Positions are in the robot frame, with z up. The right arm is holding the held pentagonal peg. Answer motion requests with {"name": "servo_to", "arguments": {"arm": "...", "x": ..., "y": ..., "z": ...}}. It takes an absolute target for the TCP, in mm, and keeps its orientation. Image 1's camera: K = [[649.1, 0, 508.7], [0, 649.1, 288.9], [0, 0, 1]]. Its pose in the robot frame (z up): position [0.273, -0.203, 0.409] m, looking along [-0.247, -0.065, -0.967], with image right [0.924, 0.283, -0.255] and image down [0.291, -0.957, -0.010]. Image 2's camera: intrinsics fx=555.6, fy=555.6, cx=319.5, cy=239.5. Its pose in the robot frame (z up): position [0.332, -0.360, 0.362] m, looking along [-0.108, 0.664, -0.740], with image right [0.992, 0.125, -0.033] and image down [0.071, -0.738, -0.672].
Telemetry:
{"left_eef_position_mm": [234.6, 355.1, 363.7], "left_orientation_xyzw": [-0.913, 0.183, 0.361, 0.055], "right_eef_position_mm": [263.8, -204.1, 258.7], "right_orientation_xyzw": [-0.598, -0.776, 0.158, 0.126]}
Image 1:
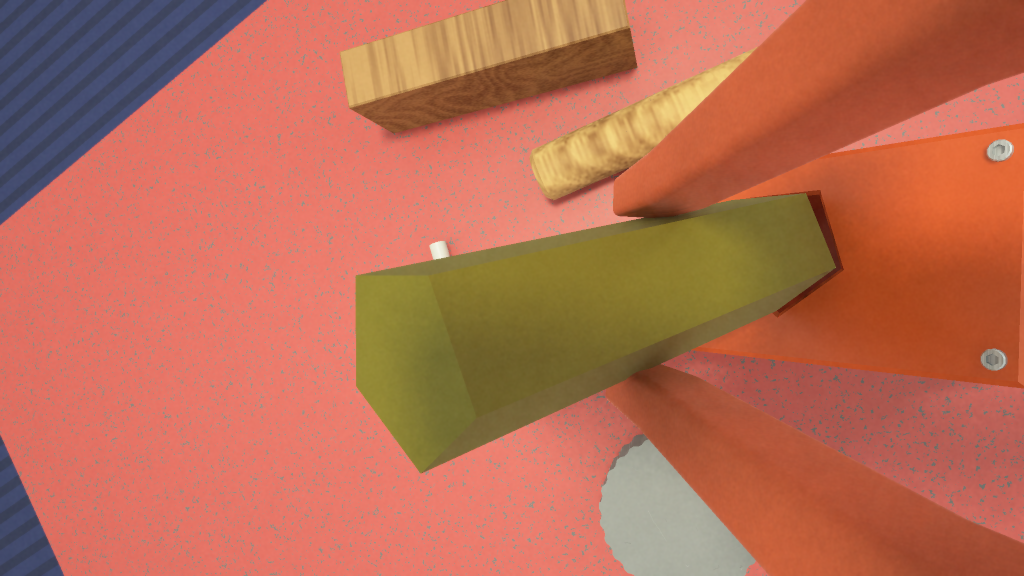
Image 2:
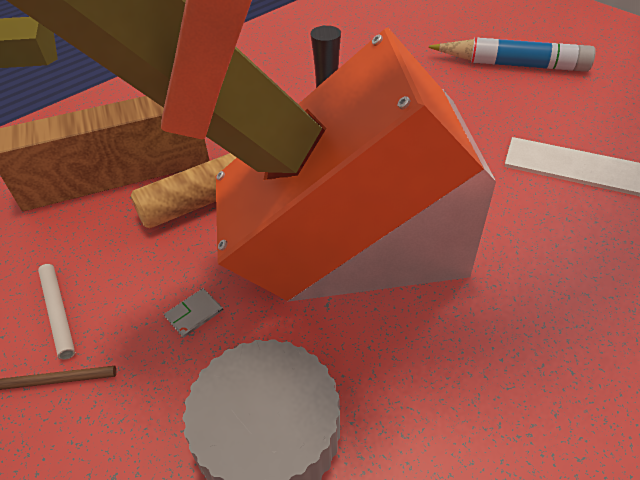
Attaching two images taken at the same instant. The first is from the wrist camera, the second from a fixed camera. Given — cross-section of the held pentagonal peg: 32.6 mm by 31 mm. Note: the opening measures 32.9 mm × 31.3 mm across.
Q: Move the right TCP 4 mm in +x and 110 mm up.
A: {"name": "servo_to", "arguments": {"arm": "right", "x": 267.8, "y": -204.1, "z": 368.7}}
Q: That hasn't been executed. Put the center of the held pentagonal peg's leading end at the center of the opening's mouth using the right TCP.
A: {"name": "servo_to", "arguments": {"arm": "right", "x": 266.1, "y": -203.5, "z": 255.7}}
